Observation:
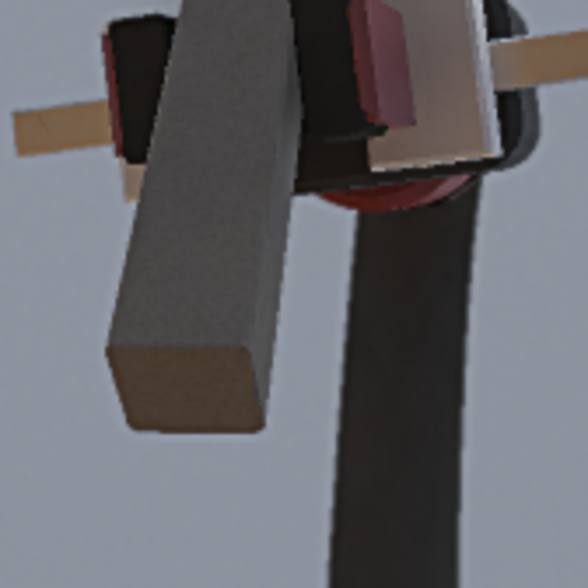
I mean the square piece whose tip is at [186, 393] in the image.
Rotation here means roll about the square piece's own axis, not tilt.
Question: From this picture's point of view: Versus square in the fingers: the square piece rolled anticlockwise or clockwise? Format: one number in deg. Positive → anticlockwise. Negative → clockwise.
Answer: -9
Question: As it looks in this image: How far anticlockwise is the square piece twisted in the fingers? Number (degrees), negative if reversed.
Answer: -9
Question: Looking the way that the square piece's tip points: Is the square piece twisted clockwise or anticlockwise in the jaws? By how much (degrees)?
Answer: anticlockwise, 9°
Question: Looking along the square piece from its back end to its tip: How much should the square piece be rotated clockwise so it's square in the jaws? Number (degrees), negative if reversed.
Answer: 9
